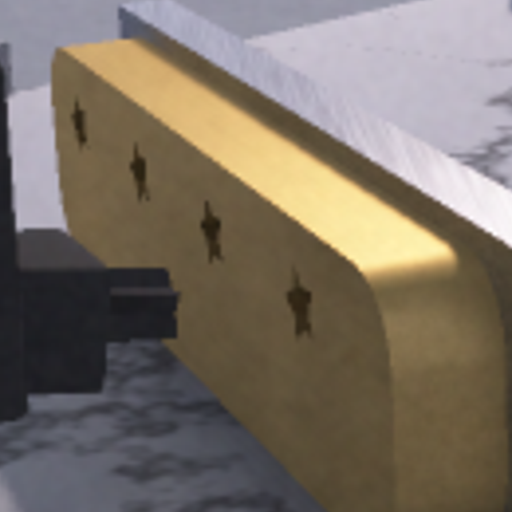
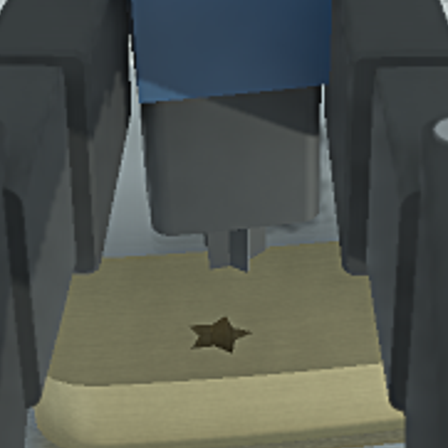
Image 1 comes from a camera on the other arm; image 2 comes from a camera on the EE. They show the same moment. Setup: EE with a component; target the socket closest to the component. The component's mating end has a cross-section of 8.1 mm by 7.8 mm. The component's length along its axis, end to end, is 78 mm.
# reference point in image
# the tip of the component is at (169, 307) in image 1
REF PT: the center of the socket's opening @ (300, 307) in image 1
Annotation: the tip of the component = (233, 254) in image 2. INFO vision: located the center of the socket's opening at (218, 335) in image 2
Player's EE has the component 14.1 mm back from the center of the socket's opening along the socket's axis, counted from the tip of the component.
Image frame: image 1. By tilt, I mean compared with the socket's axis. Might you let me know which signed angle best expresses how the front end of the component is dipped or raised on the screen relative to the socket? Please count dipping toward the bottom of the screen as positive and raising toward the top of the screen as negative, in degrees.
+8°
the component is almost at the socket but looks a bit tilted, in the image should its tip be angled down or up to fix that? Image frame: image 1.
its tip should be angled up.
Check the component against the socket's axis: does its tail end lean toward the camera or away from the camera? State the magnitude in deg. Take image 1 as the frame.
toward, 4 degrees
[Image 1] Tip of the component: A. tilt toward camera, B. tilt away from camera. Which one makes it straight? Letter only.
A
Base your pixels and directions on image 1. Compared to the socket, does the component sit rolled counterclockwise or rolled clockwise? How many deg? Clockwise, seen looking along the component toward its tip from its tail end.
counterclockwise, 2 degrees
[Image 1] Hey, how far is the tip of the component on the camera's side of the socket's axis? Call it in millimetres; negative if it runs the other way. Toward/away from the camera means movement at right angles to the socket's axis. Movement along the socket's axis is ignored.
-2
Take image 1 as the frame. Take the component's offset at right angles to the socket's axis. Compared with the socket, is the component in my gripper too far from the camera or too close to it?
It's too far from the camera.
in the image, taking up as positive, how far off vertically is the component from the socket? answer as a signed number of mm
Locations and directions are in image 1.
+2 mm
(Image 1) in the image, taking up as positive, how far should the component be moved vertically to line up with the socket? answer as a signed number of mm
-2 mm
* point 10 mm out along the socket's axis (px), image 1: (212, 321)
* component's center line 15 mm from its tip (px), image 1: (34, 310)
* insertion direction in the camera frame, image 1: [0.95, -0.17, 0.25]
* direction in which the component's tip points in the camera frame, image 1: [0.95, -0.04, 0.32]
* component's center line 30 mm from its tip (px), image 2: (226, 63)
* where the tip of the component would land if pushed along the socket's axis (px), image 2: (235, 340)
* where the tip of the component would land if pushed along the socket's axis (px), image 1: (292, 287)
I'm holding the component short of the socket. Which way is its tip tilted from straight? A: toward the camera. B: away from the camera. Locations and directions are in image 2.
B
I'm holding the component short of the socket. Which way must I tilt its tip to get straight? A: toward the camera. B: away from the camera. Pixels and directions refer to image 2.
A
